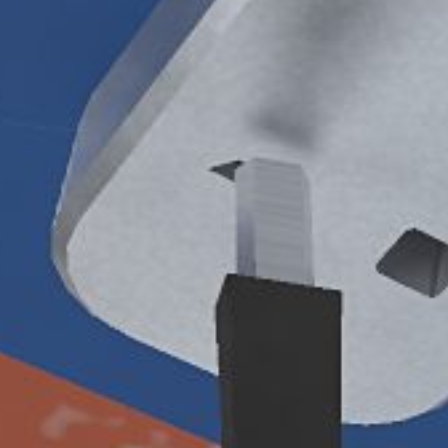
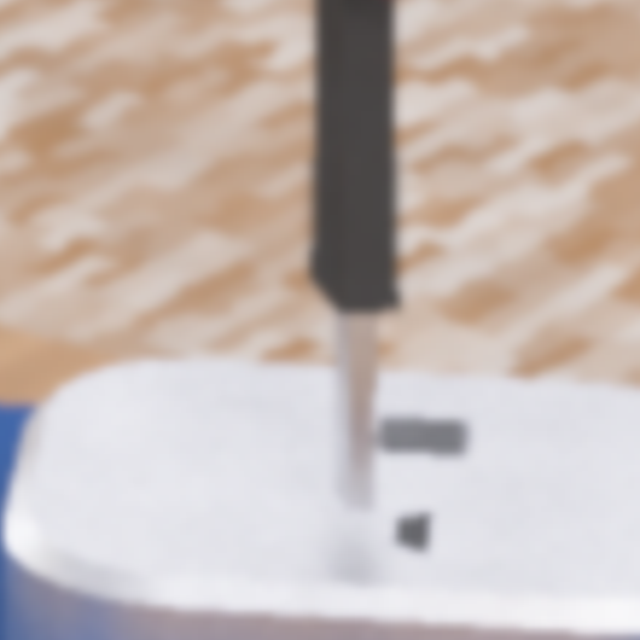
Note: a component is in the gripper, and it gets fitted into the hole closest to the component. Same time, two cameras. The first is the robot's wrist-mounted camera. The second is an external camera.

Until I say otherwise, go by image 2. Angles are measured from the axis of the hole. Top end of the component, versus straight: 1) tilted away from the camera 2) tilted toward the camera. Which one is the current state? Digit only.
1
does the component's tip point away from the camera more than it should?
no
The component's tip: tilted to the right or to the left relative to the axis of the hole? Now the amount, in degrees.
Right, 0.7°
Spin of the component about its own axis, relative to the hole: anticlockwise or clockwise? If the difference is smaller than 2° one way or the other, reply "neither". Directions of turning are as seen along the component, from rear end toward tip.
Anticlockwise
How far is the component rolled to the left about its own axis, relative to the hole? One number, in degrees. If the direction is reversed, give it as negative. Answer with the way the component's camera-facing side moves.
-15.6
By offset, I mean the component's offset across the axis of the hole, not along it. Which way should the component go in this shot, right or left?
It should go right.
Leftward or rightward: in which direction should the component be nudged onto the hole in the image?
Rightward
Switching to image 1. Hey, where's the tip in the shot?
(275,167)
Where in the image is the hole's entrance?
(254,180)
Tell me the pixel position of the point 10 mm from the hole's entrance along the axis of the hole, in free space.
(239,267)
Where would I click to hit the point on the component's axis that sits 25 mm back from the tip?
(281,414)
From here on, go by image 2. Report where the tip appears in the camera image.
(353,500)
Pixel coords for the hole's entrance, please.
(412,531)
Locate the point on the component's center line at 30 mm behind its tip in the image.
(355,55)
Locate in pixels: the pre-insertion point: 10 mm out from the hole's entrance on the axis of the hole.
(415,393)
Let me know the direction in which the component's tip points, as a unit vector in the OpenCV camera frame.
[-0.09, 0.91, 0.40]
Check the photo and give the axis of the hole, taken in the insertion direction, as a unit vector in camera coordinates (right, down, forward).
[-0.12, 0.85, 0.51]
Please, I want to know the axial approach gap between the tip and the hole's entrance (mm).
2.0 mm
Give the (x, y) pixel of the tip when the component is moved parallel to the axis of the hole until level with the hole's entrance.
(353,528)
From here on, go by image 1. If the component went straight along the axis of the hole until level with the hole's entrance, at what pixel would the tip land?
(278,150)
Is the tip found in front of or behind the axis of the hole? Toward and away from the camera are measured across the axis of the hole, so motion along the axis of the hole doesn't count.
In front
